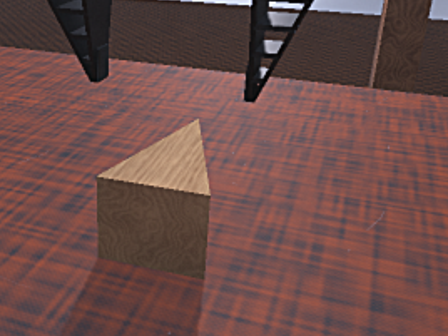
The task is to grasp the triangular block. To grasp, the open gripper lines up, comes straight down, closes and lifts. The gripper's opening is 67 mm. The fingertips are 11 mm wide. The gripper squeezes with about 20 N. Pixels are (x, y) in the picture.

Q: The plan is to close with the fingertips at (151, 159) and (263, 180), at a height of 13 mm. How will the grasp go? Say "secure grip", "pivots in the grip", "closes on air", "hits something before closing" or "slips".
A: secure grip
